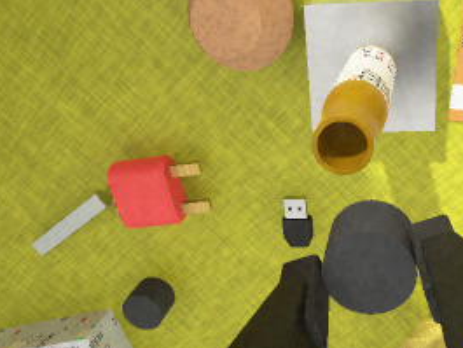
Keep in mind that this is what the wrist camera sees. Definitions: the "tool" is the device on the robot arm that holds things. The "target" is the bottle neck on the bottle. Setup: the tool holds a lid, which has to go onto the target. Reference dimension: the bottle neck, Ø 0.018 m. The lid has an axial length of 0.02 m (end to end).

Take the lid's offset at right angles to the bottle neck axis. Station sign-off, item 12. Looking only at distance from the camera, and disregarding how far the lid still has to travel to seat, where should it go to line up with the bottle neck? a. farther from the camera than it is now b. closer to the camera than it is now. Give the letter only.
b
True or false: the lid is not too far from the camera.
False
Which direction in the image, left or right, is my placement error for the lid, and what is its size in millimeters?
Right, 14.9 mm
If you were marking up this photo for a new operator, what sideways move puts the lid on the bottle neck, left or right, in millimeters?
Left, 14.9 mm
